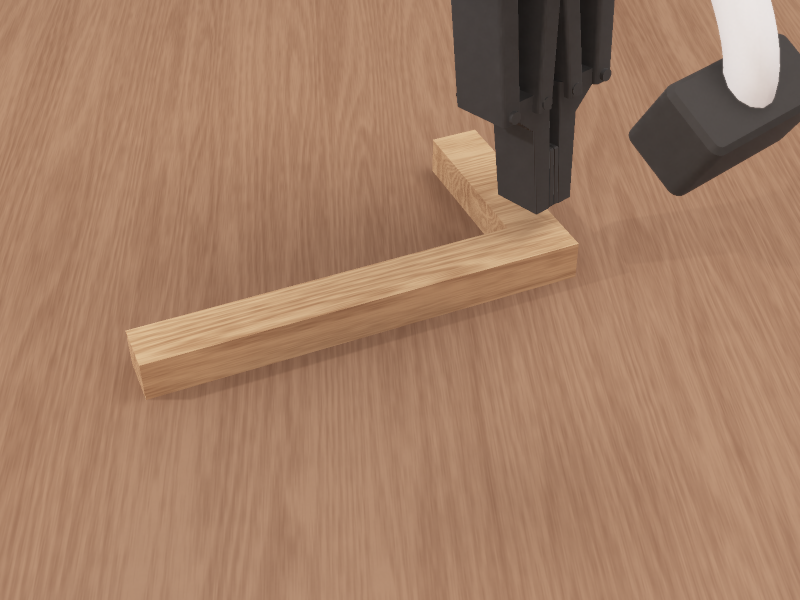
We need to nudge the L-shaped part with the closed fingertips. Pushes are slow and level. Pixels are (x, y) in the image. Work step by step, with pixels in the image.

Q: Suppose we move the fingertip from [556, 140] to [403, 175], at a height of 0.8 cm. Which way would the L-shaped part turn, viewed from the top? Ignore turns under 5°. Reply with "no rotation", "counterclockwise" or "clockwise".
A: Center of mass: [402, 267]
Looking along the push, its line passes 5.6 cm right of the center of mass.
Pushing on the right turns it counterclockwise.
Answer: counterclockwise
